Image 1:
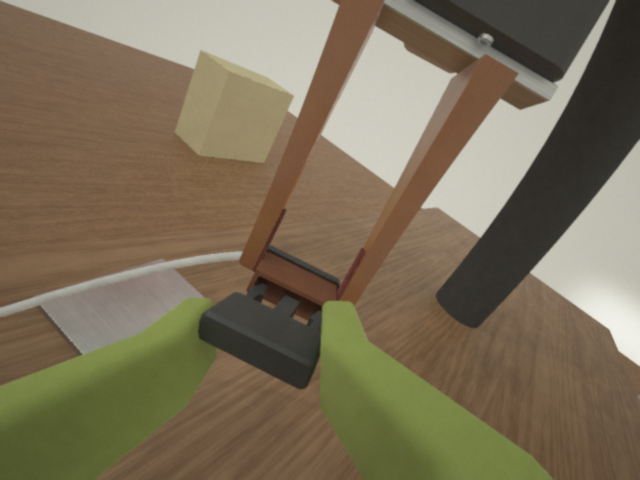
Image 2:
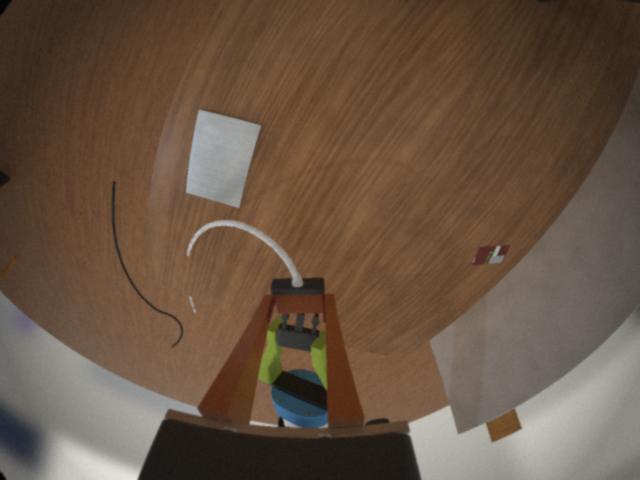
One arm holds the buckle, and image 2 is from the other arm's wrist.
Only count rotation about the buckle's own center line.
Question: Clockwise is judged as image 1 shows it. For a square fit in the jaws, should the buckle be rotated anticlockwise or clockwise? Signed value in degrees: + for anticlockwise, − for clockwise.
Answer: 22
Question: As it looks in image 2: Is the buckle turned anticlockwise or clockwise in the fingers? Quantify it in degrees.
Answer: 22° anticlockwise
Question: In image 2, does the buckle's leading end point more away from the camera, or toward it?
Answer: toward
